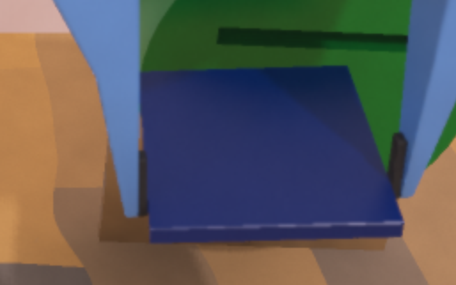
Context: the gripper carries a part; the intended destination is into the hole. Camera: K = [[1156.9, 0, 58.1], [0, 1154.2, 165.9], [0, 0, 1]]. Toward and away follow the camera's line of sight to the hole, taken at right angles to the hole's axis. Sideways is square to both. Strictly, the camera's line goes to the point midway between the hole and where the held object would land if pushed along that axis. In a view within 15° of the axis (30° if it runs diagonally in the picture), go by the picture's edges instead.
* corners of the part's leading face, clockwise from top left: (138, 71), (347, 64), (345, 78), (138, 84)
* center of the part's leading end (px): (242, 74)
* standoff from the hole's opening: 19.2 mm

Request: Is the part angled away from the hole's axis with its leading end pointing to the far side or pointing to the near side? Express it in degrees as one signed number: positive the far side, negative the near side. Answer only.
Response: 1

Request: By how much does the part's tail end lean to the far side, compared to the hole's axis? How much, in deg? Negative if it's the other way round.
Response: -1
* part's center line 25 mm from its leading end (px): (253, 127)
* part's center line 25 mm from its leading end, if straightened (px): (257, 127)
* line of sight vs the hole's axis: 32°

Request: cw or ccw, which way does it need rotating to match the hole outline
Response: cw

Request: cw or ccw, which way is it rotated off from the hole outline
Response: ccw
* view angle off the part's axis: 32°
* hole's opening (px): (317, 40)
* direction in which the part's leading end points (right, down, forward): [0.02, -0.58, 0.81]
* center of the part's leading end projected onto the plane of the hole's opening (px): (231, 38)

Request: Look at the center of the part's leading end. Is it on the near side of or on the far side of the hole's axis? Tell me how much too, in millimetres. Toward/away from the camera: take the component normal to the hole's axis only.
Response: 9.9 mm to the near side
